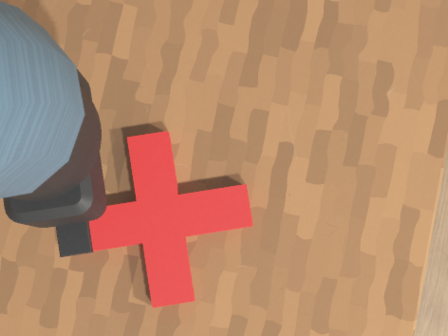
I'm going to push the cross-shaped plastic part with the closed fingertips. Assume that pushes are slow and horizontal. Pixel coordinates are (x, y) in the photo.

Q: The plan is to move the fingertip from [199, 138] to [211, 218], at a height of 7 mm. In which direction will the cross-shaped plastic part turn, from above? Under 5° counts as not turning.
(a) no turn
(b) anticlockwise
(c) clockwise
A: c
